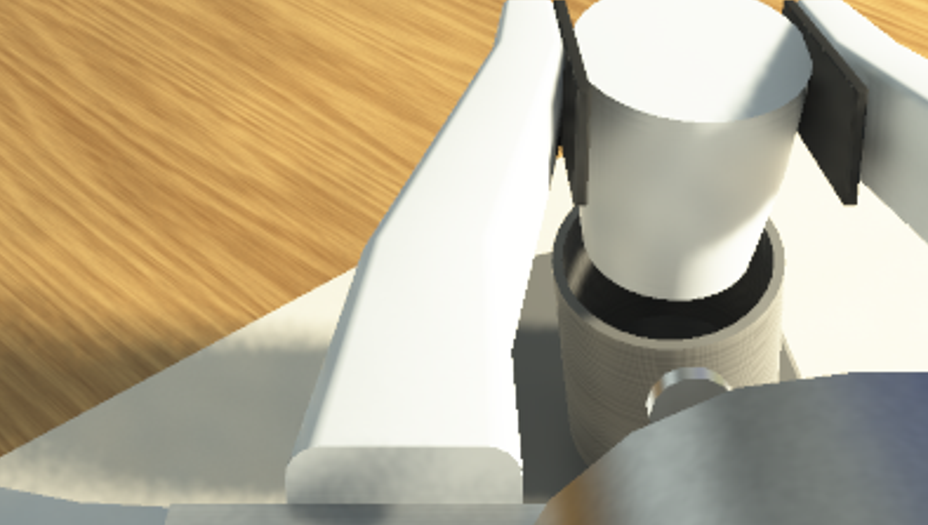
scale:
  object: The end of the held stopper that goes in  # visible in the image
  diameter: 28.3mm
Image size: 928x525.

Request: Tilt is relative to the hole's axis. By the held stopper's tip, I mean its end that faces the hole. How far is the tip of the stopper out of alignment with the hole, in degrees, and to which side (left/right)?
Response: 6 degrees, left
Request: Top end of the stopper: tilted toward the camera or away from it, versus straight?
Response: Away
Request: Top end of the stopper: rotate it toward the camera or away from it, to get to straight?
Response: Toward
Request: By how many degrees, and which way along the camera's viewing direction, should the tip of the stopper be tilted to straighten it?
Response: 6° away from the camera
